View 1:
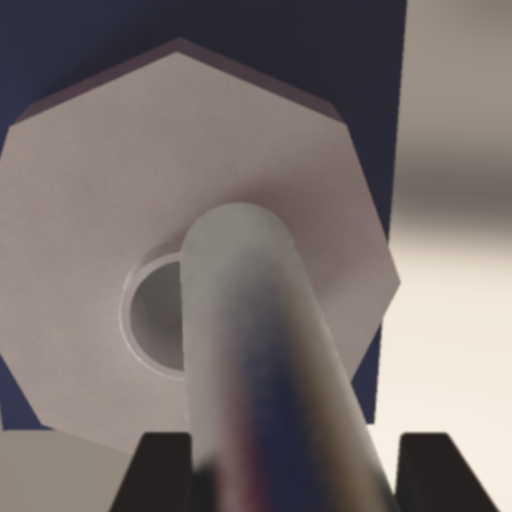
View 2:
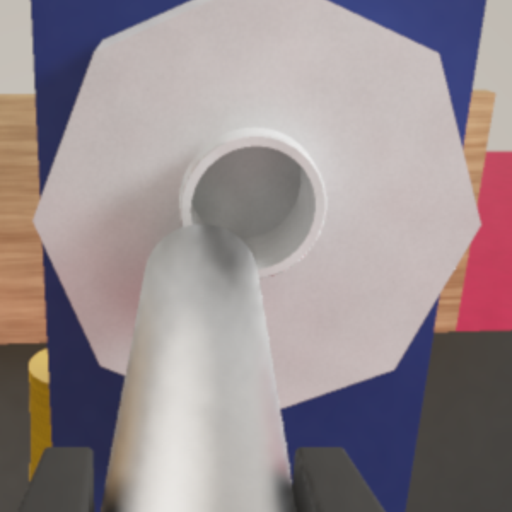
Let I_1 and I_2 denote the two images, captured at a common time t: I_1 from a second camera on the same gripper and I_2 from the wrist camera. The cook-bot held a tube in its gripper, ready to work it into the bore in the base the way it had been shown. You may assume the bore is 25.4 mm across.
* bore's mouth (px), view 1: (189, 317)
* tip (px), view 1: (238, 260)
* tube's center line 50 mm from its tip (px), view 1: (259, 362)
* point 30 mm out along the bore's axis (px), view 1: (187, 378)
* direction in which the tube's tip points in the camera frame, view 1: [-0.07, -0.46, 0.89]
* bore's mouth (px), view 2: (252, 209)
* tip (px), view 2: (200, 280)
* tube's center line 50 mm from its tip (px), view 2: (199, 380)
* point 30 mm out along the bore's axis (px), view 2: (266, 253)
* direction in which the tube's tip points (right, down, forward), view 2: [0.07, -0.46, 0.88]
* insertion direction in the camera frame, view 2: [0.03, -0.46, 0.89]
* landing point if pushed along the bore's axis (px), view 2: (200, 274)
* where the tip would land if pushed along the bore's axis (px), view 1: (237, 254)

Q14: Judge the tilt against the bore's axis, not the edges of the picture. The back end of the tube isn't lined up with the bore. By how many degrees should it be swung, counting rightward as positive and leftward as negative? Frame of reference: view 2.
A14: +2°

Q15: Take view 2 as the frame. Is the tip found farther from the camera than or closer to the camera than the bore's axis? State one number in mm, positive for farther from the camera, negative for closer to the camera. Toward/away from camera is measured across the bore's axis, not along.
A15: 11

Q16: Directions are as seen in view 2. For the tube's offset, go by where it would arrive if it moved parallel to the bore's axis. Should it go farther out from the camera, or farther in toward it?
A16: Farther in toward the camera, 11 mm.

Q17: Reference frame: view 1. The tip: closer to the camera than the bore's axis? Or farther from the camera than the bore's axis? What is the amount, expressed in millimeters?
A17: closer, 14 mm
